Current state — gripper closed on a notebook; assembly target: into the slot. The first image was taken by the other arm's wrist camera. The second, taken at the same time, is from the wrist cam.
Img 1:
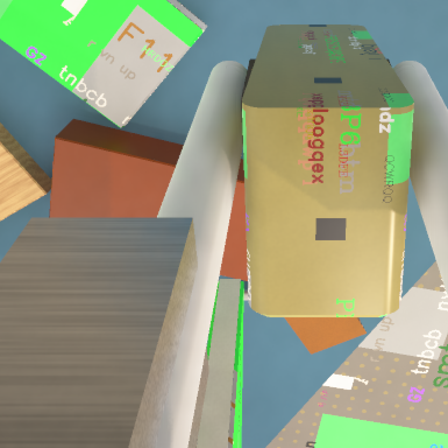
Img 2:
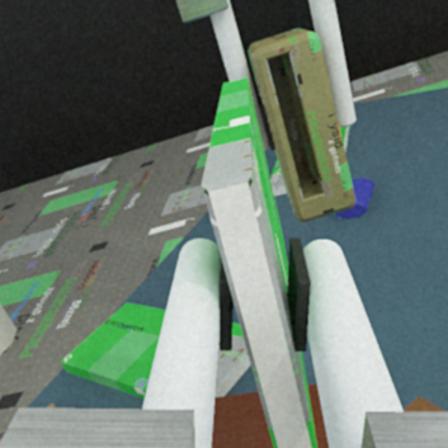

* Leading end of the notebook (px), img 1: (222, 351)
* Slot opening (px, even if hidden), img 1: (302, 222)
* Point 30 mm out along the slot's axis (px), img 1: (302, 327)
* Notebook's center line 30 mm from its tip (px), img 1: (222, 440)
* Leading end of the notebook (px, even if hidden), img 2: (254, 163)
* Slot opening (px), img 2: (297, 130)
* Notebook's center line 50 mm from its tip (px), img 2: (257, 207)
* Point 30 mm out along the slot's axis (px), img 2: (306, 145)
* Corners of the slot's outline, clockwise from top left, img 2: (267, 59), (289, 52), (324, 193), (303, 199)
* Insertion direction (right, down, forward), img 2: [-0.03, -0.42, 0.91]
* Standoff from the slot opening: 3.65 cm
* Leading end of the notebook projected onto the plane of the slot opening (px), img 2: (249, 142)
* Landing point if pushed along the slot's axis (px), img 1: (215, 224)

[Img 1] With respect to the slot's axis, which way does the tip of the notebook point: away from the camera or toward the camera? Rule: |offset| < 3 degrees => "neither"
neither

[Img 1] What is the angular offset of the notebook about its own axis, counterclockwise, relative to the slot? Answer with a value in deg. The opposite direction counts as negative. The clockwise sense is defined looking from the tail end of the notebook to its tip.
-3

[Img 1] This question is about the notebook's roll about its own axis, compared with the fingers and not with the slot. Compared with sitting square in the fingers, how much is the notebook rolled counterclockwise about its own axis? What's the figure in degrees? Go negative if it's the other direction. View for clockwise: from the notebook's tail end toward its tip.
14

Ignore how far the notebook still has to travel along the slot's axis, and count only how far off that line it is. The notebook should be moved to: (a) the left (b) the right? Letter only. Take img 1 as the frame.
b

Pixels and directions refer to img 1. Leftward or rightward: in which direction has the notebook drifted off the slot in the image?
Leftward
